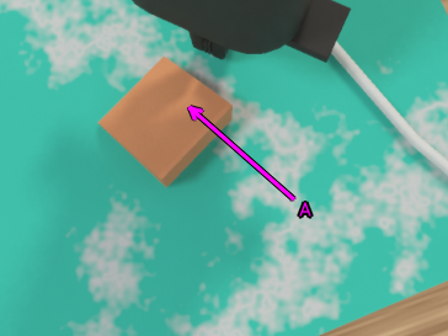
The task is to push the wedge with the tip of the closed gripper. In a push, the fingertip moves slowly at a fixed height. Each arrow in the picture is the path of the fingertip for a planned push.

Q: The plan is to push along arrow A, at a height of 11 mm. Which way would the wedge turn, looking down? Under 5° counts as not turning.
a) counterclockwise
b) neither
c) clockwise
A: a
